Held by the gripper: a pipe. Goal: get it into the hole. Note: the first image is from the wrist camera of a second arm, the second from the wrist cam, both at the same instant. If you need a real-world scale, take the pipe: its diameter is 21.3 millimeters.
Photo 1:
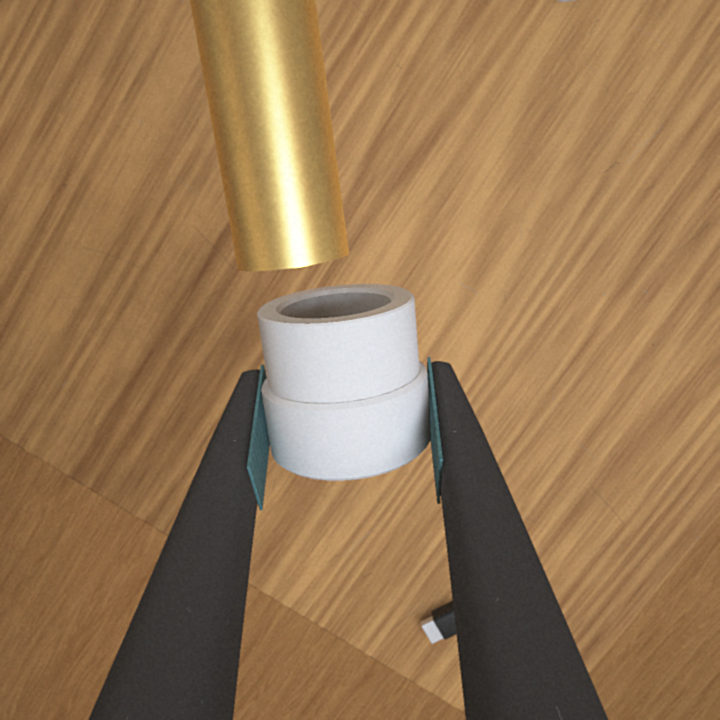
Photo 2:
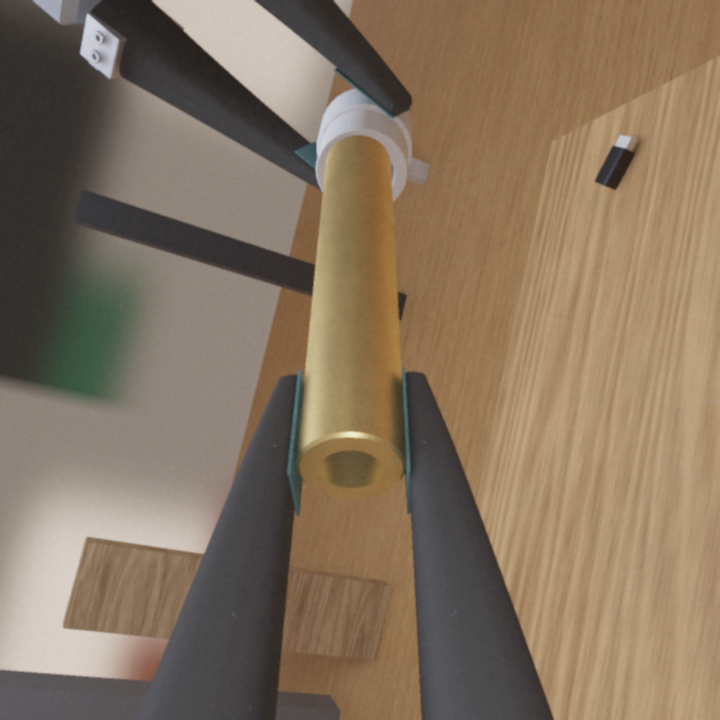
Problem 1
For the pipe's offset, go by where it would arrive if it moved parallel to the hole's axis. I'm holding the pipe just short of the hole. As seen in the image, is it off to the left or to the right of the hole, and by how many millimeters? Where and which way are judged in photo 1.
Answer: To the left, 7.1 mm
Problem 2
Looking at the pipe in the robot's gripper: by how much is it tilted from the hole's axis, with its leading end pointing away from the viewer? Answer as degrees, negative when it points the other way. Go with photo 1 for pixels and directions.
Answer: -3
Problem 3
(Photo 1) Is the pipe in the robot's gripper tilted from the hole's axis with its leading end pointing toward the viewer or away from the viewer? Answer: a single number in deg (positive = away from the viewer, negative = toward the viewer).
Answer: -3
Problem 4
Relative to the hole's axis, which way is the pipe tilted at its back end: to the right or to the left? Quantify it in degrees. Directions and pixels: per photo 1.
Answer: 1 degree left
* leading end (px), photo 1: (293, 260)
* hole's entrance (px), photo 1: (335, 301)
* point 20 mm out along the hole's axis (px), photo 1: (323, 199)
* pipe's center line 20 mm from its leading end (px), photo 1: (276, 151)
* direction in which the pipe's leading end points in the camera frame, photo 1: [0.13, 0.95, 0.27]
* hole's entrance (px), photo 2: (361, 173)
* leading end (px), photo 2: (358, 166)
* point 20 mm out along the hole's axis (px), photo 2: (357, 203)
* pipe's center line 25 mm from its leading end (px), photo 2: (357, 206)
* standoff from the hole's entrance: 9.7 mm
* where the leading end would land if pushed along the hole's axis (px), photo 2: (360, 152)
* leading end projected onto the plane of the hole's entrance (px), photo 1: (300, 309)
